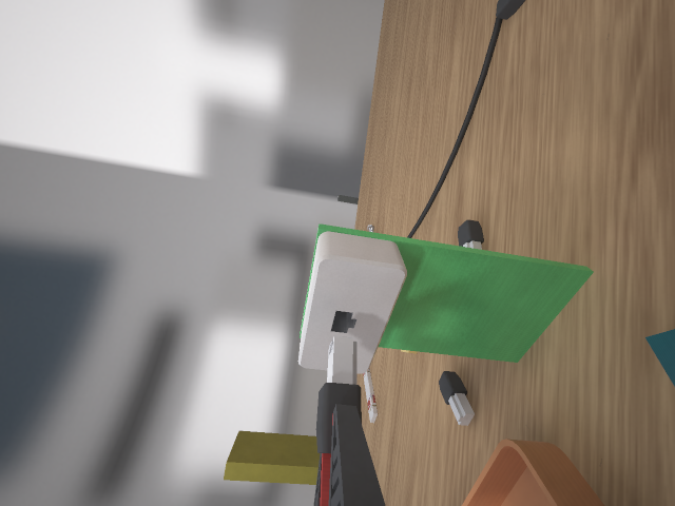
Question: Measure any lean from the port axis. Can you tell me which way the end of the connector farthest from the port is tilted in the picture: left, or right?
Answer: Left

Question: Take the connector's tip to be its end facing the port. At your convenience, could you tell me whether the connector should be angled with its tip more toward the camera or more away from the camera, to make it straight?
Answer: Away

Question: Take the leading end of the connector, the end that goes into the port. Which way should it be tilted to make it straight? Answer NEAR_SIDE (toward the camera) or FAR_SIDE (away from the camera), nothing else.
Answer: FAR_SIDE

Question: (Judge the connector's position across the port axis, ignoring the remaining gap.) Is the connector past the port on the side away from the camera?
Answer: No

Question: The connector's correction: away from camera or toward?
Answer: Away from the camera.

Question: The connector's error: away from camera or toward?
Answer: Toward the camera.

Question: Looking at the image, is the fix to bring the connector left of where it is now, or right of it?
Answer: The fix is to bring it right.
